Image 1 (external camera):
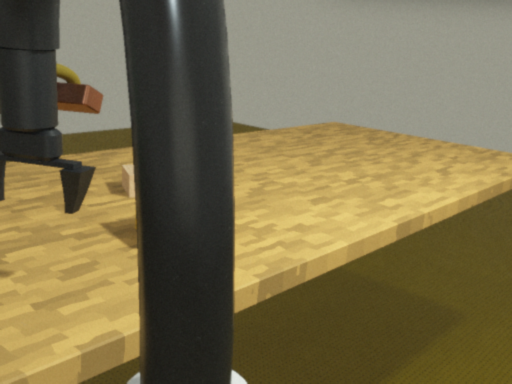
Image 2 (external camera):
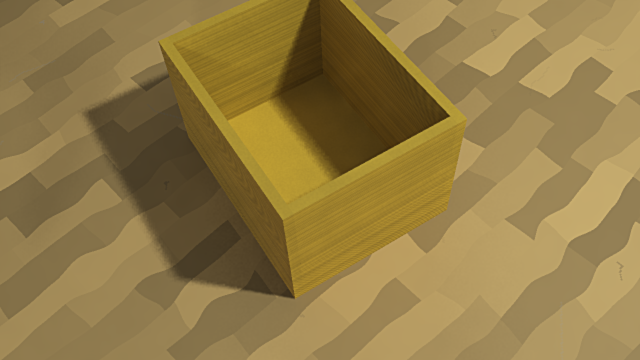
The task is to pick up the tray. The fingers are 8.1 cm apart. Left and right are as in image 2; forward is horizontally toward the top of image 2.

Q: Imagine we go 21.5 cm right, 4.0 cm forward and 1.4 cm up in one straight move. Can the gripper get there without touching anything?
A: Yes.
